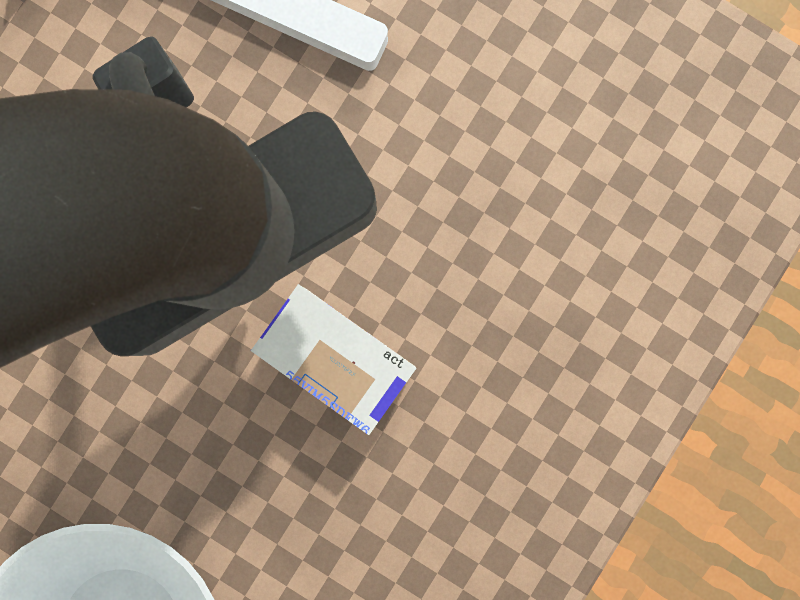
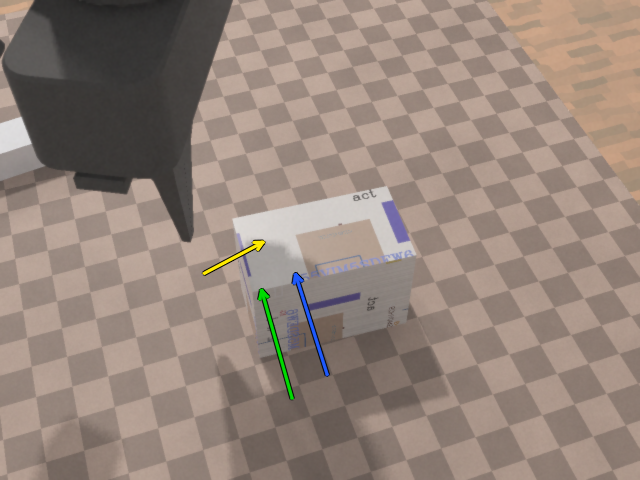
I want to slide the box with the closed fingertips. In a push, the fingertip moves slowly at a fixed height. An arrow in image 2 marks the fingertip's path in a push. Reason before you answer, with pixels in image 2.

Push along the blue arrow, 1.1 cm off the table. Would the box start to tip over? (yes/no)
Center of mass: [322, 272]
Path: [327, 374] to [295, 274]
The push is 1.1 cm up, and the edge of the base is 2.2 cm past the center of mass.
Tipping takes table friction over about 2.0, and most tables have less.
Answer: no
